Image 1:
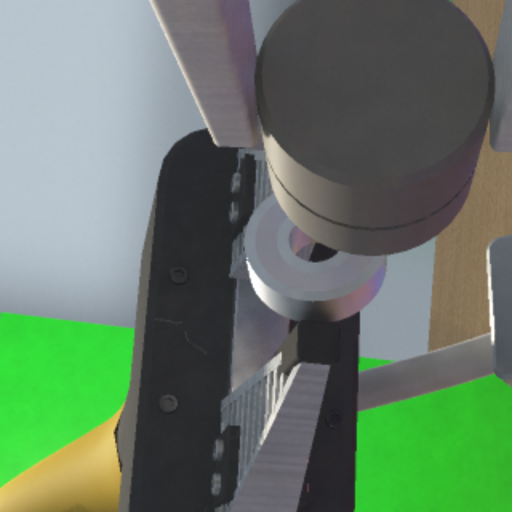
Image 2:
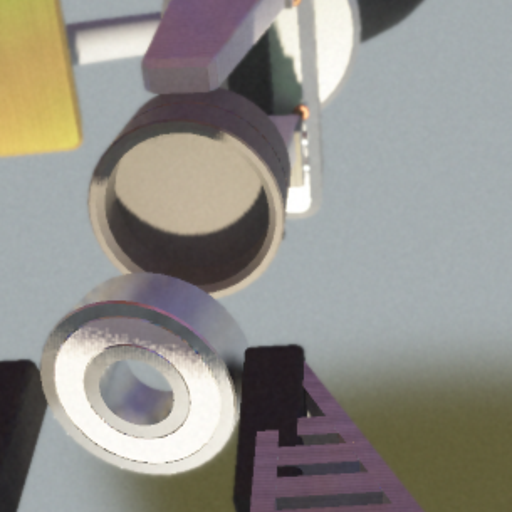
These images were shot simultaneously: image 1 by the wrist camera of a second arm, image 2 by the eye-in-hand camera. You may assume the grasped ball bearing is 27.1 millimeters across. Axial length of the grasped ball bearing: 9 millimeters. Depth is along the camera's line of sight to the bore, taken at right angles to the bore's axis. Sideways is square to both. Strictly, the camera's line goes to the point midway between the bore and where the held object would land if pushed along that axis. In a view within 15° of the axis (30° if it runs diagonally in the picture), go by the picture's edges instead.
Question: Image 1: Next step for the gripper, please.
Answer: Swing the grasped ball bearing's rear end 10° away from the camera, pivoting on its leading end. Shift the grasped ball bearing 9.8 mm right. Then slide it straight in.
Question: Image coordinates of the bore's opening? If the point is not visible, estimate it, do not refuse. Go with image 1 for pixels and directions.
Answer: (371, 161)
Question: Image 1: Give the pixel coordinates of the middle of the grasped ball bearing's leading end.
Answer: (315, 239)
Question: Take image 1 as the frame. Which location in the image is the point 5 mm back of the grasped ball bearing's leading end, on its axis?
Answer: (317, 253)
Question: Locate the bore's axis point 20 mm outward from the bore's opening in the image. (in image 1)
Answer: (368, 215)
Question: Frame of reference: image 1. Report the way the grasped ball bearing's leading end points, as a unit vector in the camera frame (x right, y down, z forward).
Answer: [0.01, -0.43, -0.90]
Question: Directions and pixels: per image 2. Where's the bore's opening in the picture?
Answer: (186, 215)
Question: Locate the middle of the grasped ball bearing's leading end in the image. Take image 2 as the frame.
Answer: (160, 359)
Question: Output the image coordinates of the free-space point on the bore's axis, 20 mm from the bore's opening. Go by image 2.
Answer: (165, 266)
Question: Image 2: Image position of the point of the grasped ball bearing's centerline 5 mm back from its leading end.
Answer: (147, 378)
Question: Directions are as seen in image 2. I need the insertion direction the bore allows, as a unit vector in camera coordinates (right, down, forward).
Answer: [-0.04, -0.48, 0.88]
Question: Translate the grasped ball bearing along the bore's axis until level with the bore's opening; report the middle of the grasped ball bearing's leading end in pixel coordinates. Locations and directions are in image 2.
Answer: (192, 268)
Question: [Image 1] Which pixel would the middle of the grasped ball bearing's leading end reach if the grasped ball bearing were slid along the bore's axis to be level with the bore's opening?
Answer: (309, 161)
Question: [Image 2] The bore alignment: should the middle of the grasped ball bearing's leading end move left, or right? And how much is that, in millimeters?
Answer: 4.0 mm left
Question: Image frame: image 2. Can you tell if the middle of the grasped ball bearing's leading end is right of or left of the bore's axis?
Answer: right
